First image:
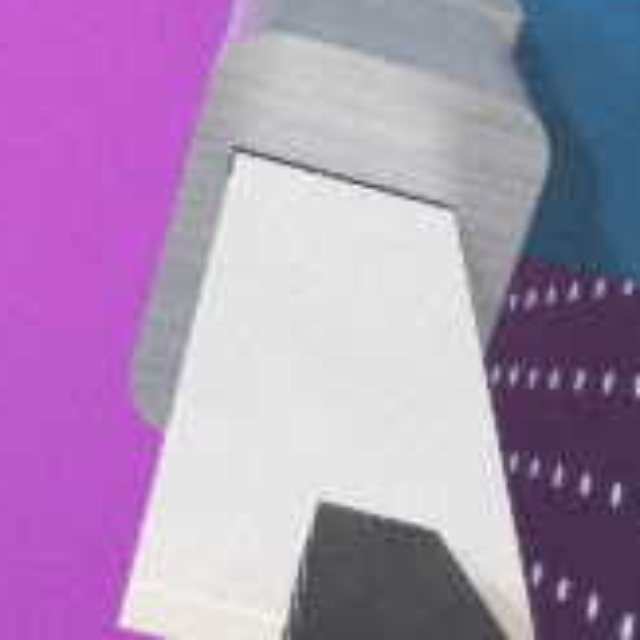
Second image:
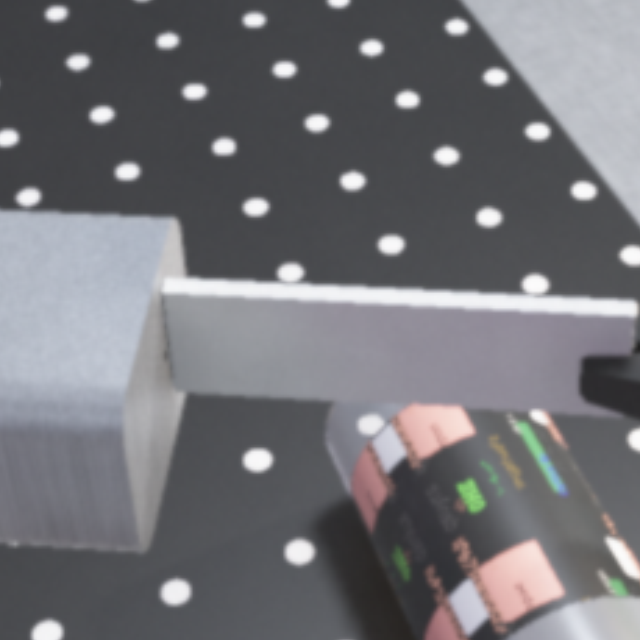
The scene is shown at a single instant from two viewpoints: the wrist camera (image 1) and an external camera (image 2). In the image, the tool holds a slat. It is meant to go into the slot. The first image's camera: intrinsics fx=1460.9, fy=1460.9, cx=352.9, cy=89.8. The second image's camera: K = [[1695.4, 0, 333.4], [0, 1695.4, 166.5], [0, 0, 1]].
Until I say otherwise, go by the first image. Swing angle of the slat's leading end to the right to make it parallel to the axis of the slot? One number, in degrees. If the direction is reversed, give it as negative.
0.0

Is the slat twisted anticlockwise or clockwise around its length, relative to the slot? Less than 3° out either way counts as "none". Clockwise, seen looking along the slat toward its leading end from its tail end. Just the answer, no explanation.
none
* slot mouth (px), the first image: (342, 193)
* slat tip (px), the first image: (342, 195)
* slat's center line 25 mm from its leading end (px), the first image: (340, 272)
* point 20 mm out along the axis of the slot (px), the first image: (341, 254)
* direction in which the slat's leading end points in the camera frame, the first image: [0.00, -0.27, 0.96]
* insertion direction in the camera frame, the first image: [0.00, -0.27, 0.96]
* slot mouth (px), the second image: (169, 336)
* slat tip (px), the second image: (170, 336)
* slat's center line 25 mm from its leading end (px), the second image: (295, 343)
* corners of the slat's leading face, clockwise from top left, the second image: (164, 278), (177, 378), (174, 391), (161, 291)
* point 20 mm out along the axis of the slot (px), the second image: (269, 341)
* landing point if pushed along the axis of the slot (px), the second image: (169, 336)
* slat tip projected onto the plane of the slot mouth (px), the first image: (342, 194)

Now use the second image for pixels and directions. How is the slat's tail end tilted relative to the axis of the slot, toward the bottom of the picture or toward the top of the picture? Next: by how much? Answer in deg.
0.0°
